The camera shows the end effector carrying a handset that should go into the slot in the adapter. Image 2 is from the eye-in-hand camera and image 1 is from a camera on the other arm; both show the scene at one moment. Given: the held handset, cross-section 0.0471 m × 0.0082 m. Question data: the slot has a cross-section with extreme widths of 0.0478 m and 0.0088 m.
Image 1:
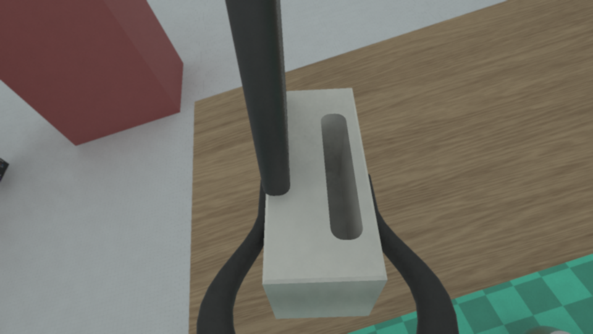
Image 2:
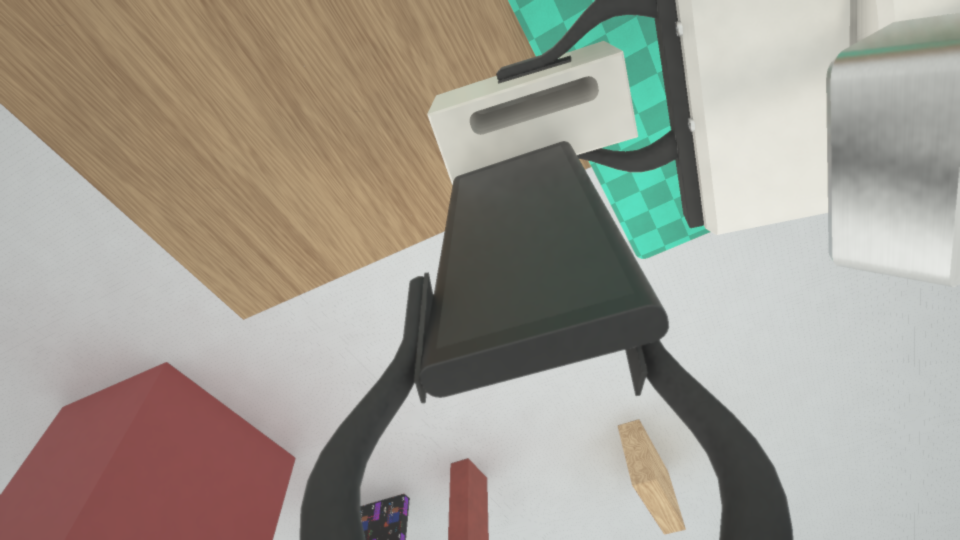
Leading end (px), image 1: x=275, y=135
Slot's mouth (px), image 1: x=339, y=168
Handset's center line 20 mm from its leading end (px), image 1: x=270, y=88
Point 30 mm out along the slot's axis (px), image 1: x=346, y=92
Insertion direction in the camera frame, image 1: [0.04, 0.60, 0.80]
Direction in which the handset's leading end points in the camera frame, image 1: [0.03, 0.59, 0.81]
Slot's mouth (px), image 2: x=533, y=106
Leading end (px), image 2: x=512, y=168
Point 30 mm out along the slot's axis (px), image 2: x=539, y=126
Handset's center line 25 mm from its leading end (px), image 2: x=515, y=189
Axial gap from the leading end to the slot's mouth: 1.5 mm
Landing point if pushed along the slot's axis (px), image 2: x=512, y=167
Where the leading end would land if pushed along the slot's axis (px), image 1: x=276, y=138

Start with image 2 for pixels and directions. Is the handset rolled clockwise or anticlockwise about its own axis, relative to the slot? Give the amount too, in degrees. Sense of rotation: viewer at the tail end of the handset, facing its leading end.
Anticlockwise, 1 degree

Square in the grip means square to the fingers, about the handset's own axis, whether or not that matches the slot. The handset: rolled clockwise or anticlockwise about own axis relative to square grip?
Anticlockwise

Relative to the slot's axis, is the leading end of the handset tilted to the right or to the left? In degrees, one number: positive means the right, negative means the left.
-1

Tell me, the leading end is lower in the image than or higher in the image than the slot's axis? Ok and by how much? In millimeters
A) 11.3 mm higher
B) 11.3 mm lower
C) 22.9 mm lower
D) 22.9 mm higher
C

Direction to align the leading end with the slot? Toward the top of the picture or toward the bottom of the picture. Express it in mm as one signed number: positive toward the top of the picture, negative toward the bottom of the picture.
22.9

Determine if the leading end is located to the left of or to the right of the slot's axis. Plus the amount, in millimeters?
Left, 7.0 mm

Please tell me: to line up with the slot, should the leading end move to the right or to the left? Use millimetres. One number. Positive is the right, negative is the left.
7.0

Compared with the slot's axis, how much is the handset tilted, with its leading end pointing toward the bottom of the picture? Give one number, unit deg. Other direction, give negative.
1

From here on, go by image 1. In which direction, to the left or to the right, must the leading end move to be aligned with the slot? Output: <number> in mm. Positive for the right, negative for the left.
19.9

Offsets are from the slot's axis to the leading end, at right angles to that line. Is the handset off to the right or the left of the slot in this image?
The left
